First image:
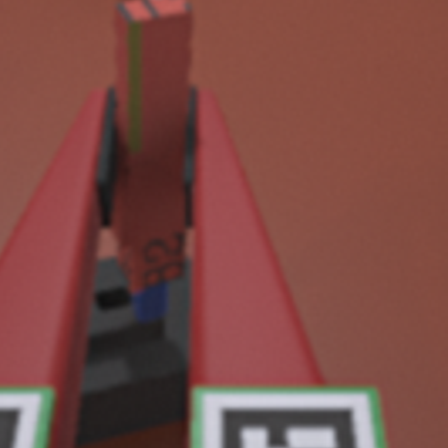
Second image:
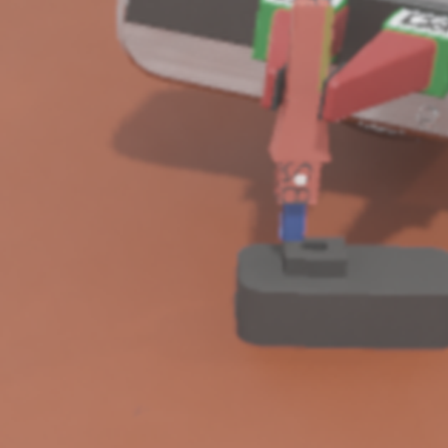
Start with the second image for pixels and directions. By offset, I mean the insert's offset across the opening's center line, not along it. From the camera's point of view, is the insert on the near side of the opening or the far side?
The far side.
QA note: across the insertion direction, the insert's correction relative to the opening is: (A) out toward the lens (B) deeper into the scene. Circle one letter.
A
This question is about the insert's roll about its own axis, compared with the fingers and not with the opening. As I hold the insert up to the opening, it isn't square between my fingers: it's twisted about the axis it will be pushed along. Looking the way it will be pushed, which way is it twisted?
Counterclockwise
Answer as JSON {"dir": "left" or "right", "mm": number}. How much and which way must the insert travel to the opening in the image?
{"dir": "right", "mm": 5.3}
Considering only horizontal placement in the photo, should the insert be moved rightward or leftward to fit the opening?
It should be moved rightward.
